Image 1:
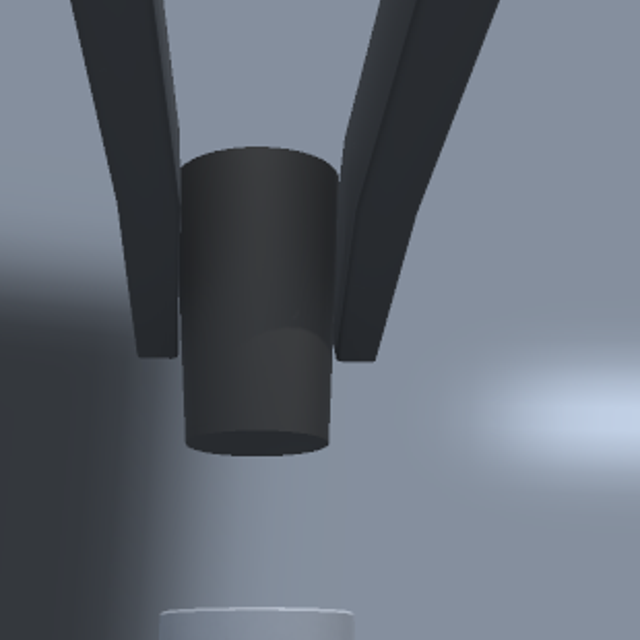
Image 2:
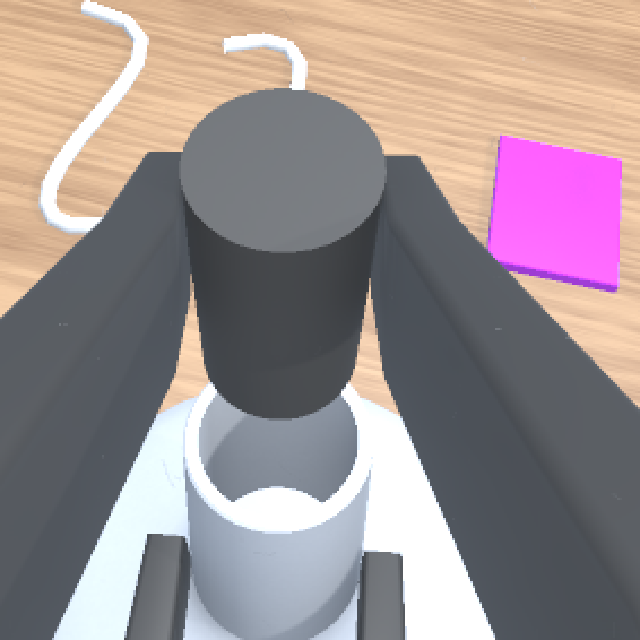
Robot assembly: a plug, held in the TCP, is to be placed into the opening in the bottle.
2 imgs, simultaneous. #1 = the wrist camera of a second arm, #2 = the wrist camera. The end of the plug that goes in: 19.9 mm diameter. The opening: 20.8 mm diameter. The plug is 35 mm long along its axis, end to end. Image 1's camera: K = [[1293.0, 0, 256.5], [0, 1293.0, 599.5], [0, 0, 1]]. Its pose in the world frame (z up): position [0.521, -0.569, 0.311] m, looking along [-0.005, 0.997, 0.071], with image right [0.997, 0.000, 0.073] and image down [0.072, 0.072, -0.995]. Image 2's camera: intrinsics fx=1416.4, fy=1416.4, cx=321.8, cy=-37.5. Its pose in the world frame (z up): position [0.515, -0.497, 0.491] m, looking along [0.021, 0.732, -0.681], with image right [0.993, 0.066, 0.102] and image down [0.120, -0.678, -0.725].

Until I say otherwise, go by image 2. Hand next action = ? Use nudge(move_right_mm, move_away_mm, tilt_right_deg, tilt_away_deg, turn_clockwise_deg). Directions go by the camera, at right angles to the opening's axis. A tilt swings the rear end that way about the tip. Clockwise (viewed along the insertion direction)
nudge(0.0, 0.1, 0, 0, 0)
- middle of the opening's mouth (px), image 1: (257, 612)
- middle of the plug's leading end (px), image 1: (257, 444)
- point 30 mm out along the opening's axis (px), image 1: (257, 379)
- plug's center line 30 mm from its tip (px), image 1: (257, 214)
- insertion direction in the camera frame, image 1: [0.00, 1.00, -0.06]
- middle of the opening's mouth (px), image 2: (278, 438)
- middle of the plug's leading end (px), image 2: (280, 348)
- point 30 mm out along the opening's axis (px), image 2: (280, 308)
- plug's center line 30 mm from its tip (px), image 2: (282, 193)
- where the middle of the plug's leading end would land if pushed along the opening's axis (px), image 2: (278, 438)
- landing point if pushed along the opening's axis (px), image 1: (257, 612)
